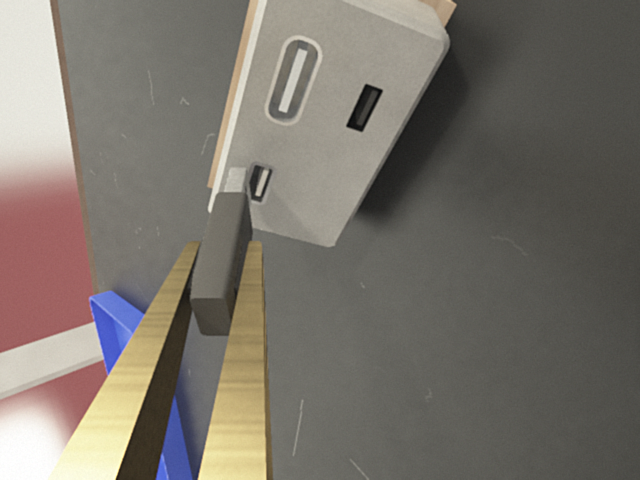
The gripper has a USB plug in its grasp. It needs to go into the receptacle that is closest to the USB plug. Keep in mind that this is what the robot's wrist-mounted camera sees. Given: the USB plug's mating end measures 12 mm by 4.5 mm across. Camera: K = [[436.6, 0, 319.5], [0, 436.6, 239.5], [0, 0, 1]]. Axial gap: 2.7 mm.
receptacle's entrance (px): (258, 184)
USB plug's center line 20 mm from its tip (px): (230, 234)
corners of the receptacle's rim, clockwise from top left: (254, 164), (273, 169), (261, 202), (244, 198)
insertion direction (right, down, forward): [0.01, -0.71, 0.70]
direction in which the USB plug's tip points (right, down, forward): [0.00, -0.69, 0.73]
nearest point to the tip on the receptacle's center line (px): (257, 190)
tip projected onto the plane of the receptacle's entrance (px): (242, 179)
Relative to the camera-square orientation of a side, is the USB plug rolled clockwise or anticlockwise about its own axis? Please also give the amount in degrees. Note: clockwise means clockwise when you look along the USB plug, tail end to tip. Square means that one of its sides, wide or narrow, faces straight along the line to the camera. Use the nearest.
17 degrees anticlockwise
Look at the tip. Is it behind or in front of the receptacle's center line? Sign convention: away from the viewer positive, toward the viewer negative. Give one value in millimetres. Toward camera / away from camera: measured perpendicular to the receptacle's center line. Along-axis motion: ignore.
-0.5
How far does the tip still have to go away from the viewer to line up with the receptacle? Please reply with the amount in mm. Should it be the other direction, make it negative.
0.5
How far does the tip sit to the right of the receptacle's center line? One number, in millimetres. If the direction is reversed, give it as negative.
-4.5
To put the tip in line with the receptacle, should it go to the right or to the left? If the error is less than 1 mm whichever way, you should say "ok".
right
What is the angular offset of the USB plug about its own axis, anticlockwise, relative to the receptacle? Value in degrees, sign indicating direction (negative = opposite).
20
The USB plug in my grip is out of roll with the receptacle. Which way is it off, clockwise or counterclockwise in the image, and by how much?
Counterclockwise, by 20°.
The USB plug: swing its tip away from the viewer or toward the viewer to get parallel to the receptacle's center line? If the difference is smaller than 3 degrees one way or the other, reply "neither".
neither
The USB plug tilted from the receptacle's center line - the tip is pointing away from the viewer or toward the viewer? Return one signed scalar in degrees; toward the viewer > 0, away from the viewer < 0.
-2
